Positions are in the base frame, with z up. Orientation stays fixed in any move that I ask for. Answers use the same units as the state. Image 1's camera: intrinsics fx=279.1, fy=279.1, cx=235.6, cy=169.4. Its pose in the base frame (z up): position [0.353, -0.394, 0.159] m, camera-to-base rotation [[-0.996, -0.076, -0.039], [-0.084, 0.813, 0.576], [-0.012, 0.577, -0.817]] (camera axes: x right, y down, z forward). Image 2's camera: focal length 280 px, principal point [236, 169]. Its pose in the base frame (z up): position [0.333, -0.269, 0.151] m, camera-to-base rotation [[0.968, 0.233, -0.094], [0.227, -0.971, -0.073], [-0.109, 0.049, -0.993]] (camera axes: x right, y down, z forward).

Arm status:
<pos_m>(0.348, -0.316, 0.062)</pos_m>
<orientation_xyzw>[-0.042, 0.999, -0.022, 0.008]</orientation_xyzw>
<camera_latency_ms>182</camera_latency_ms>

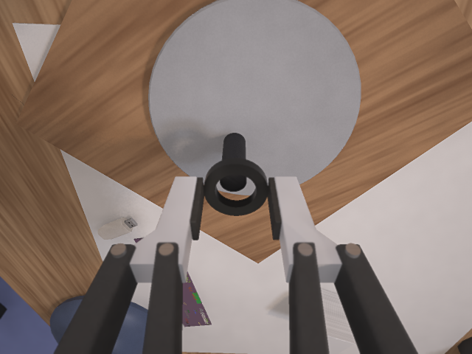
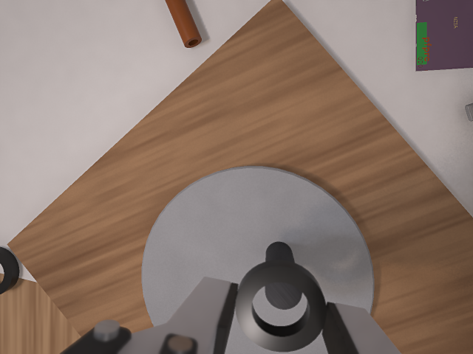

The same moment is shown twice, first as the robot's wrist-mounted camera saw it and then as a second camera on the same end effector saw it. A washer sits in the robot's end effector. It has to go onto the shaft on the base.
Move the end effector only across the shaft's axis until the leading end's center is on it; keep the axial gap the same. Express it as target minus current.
(0.001, 0.001, 0.000)

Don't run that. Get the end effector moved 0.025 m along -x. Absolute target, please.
(0.323, -0.316, 0.062)
